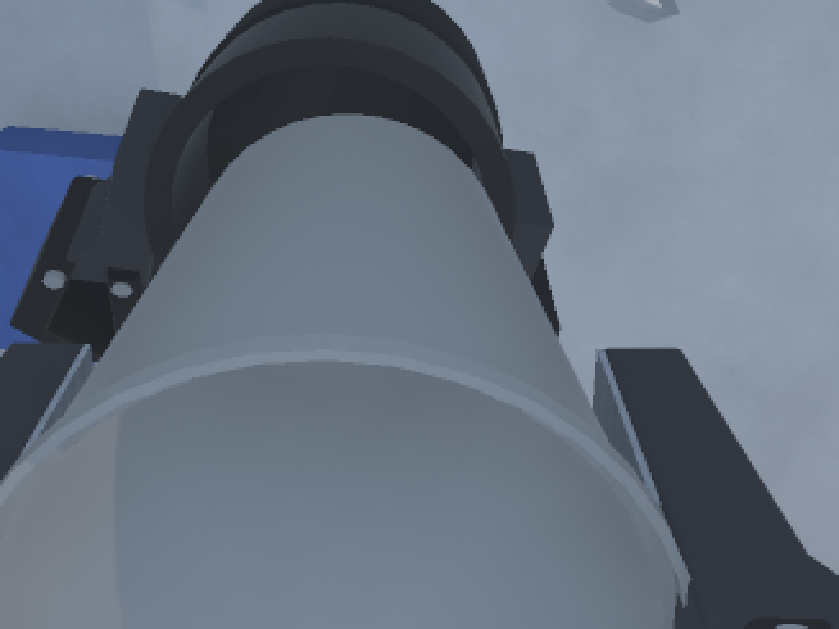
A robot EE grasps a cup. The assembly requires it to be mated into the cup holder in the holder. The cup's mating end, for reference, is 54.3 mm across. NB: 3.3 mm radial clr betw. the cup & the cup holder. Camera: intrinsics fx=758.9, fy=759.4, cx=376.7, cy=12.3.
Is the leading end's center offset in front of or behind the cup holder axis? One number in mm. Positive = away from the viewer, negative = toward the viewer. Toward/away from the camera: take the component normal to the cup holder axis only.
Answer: 1.0

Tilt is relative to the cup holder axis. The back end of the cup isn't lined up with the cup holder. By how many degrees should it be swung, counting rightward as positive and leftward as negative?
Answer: -2°

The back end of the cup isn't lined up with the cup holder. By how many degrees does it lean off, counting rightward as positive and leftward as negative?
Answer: +2°
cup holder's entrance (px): [328, 216]
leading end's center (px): [348, 257]
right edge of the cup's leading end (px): [498, 277]
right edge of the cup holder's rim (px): [484, 240]
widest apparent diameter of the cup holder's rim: 315 px
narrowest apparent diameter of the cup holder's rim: 286 px
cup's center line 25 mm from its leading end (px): [343, 350]
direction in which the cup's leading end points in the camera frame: [0.00, -0.23, 0.97]
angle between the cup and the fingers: 3 degrees
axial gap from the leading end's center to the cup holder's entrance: 11.7 mm
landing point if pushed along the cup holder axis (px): [352, 224]
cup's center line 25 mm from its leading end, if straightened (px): [337, 350]
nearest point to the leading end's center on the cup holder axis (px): [322, 248]
